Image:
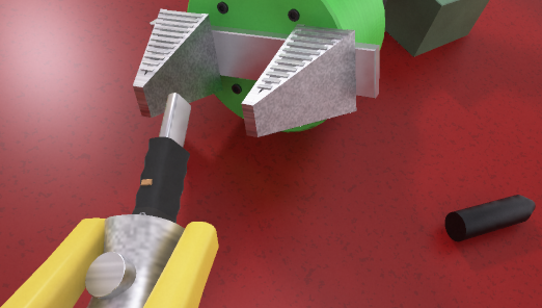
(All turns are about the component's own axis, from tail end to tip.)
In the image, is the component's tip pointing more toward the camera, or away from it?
away
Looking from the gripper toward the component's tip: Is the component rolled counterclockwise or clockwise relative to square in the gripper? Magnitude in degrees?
17° counterclockwise
